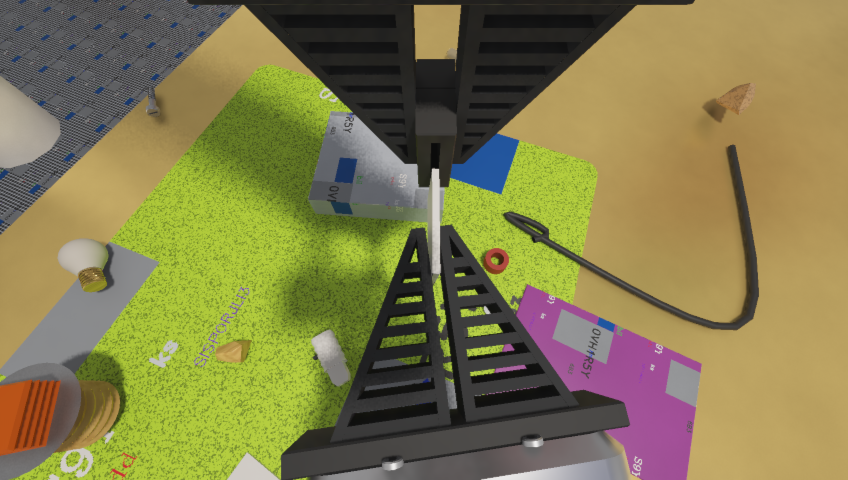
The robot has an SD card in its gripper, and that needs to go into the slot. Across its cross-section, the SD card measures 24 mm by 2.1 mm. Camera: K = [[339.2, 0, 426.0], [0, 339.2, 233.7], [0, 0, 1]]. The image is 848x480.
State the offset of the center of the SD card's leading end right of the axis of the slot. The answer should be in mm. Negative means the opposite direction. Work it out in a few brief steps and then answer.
Leading end at (432, 185), slot at (434, 165)
Gap along the axis ≈ 0.1 mm
Pushed straight in, it lands at (432, 184)
Its miss has a component of 2.1 px left
Scale that way ≈ 3.16 px/mm
Offset = 2.1 / 3.16 = 0.7 mm
Answer: -0.7

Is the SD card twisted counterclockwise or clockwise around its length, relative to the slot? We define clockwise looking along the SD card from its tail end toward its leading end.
clockwise

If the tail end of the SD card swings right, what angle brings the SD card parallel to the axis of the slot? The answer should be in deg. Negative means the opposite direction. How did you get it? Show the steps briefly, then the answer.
Leading end at (432, 185)
30 mm back along its center line: (433, 274)
If it were straight, that would be at (433, 274)
The difference has a component of 0.0 px left
At about 3.23 px/mm, that's 0.0 / 3.23 = 0.0 mm
Its tail end leans asin(0.0 / 30) = 0° that way
Answer: 0

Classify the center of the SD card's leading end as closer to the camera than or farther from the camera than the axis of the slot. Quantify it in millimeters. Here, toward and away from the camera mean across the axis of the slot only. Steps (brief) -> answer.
Leading end at (432, 185), slot at (434, 165)
Gap along the axis ≈ 0.1 mm
Pushed straight in, it lands at (432, 184)
Its miss has a component of 19.3 px farther from the camera
Scale that way ≈ 1.43 px/mm
Offset = 19.3 / 1.43 = 13.5 mm
Answer: farther, 13.5 mm

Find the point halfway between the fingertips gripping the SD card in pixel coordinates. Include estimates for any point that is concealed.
(430, 231)
